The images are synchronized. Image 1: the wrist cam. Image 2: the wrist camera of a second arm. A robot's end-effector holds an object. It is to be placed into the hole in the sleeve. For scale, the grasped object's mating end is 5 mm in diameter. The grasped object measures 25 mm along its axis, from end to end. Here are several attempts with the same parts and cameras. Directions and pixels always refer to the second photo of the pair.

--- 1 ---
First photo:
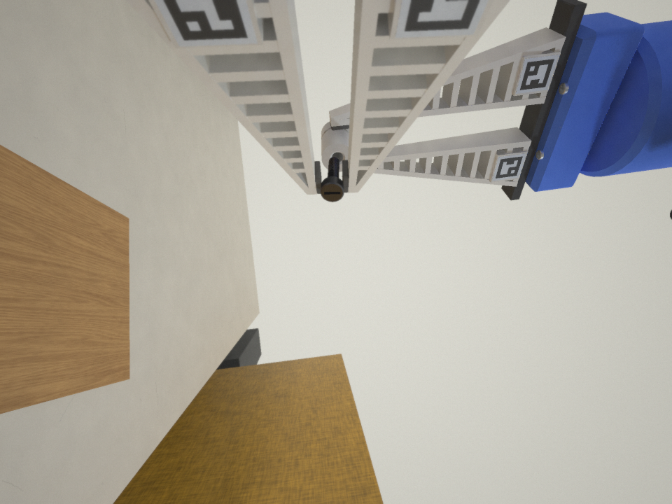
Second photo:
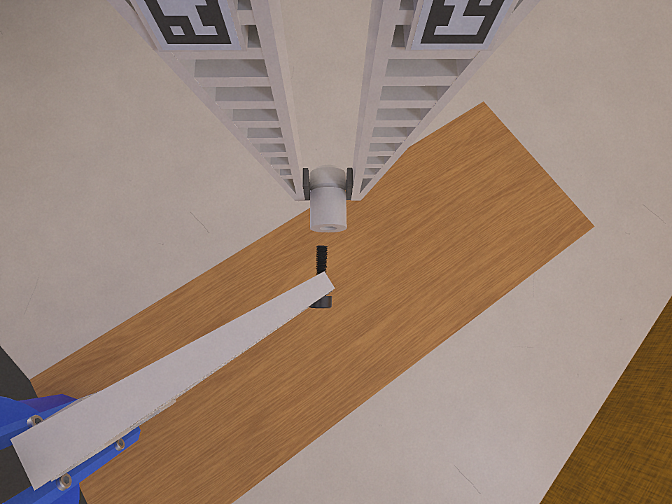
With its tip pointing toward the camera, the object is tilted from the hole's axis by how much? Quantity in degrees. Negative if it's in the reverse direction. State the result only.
3
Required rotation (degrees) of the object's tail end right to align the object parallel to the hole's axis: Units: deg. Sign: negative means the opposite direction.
2
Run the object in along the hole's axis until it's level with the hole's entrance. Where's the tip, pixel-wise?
[321, 229]

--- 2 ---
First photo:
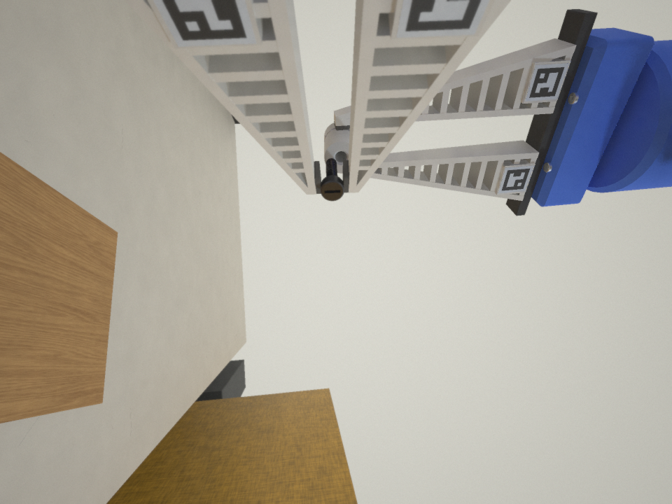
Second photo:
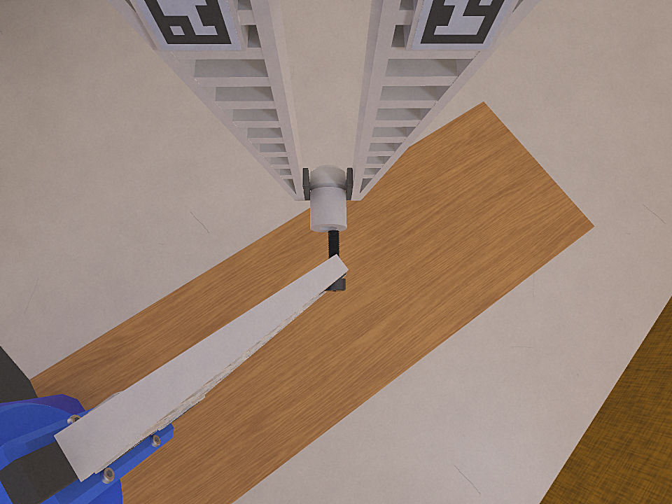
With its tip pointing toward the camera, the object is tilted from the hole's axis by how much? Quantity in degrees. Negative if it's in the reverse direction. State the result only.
0
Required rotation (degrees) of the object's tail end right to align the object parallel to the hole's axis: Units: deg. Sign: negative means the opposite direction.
0
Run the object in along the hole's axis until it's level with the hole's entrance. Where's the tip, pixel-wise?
[333, 230]

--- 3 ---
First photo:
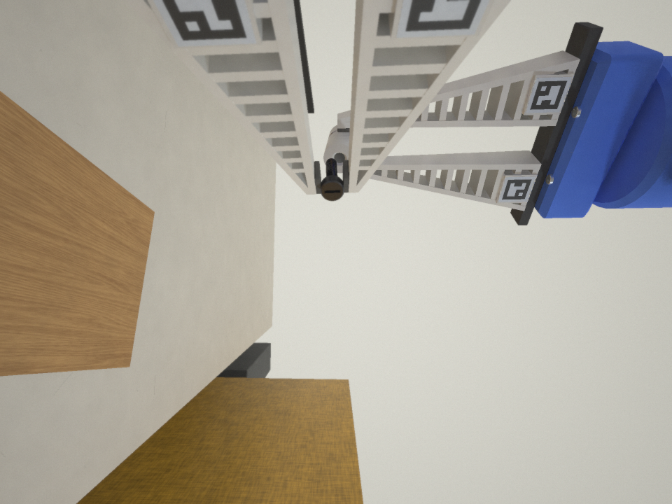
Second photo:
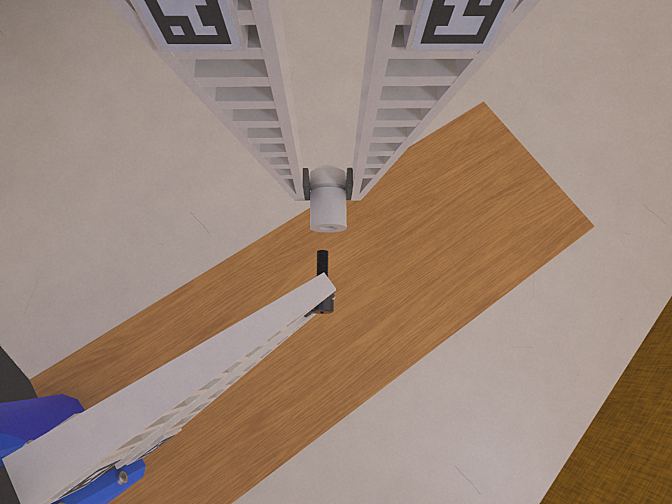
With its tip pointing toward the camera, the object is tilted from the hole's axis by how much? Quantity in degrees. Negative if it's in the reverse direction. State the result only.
-7
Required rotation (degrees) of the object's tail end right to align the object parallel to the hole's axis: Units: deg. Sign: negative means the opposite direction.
1
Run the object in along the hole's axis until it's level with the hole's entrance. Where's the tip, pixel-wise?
[322, 230]

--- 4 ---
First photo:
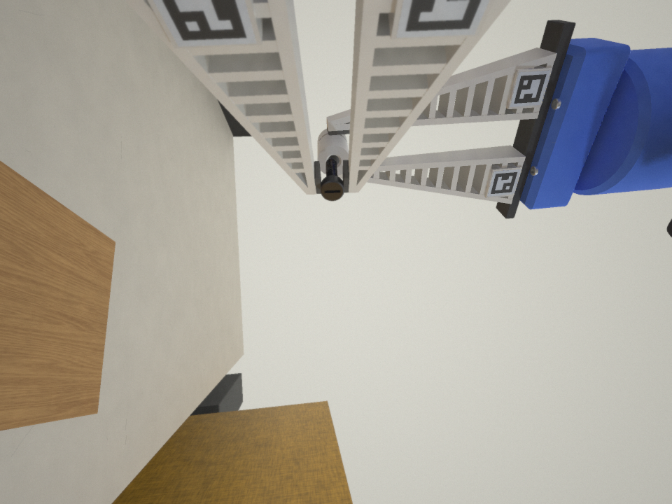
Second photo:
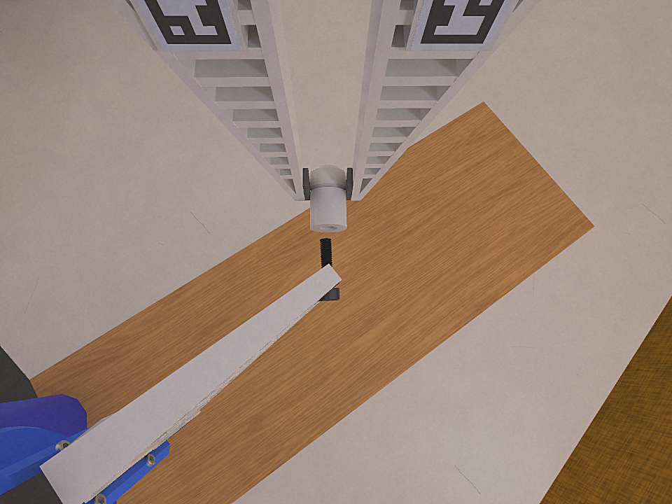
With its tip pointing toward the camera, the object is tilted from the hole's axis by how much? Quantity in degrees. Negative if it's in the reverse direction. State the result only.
0
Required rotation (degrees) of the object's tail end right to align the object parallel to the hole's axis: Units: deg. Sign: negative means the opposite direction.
-2
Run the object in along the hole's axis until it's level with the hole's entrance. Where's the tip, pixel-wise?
[325, 229]
